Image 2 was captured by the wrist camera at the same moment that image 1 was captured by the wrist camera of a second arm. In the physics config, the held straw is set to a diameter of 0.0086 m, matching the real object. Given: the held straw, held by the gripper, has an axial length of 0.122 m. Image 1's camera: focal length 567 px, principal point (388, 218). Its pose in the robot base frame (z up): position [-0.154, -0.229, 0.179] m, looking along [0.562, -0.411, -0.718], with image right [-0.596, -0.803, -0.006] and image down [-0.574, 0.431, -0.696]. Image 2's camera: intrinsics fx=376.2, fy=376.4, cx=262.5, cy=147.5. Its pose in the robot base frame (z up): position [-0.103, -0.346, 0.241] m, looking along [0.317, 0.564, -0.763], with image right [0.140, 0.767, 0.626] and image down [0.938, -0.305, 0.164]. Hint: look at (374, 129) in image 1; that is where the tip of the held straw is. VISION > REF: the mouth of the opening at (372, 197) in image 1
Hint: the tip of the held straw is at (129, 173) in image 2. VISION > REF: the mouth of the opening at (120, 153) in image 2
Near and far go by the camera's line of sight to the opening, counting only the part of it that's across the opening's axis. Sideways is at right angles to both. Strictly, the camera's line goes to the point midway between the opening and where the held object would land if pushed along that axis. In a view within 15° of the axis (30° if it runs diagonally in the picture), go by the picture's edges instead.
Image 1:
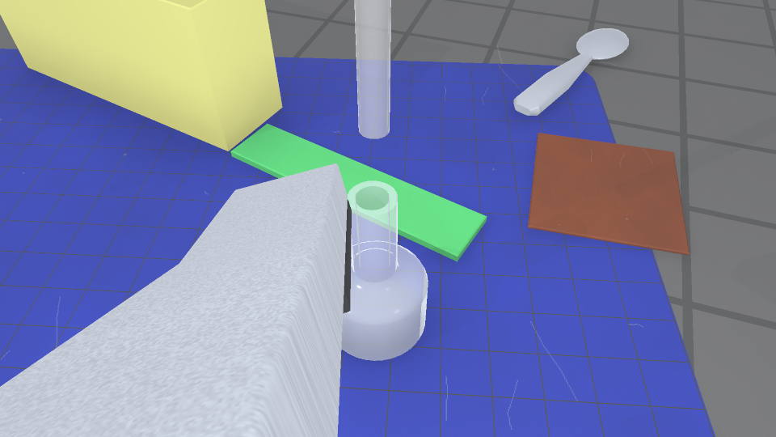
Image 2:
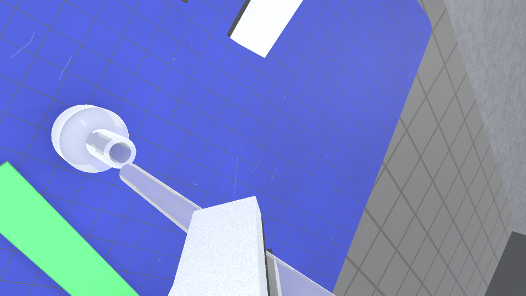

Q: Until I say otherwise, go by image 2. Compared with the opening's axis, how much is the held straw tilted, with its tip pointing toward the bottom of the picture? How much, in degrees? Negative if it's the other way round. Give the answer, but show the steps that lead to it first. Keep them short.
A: Tip at (129, 173)
50 mm back along its center line: (179, 209)
If it were straight, that would be at (183, 205)
The difference has a component of 5.4 px toward the bottom of the picture
At about 3.12 px/mm, that's 5.4 / 3.12 = 1.7 mm
Its back end leans asin(1.7 / 50) = 2° that way, so its tip points toward the top of the picture
=> -2

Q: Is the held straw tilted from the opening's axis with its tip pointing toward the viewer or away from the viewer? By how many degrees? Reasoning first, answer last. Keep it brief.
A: If it were straight, the held straw would be seen about 24° from end-on
It's seen about 23° from end-on
Its back end leans 24 - 23 = 1° toward the viewer, so its tip points away from the viewer
=> 1° away
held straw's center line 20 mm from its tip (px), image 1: (373, 64)
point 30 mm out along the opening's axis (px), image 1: (369, 114)
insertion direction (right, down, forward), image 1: [0.01, 0.70, 0.72]
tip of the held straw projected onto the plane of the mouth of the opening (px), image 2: (113, 163)
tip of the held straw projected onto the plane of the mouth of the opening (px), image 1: (375, 184)
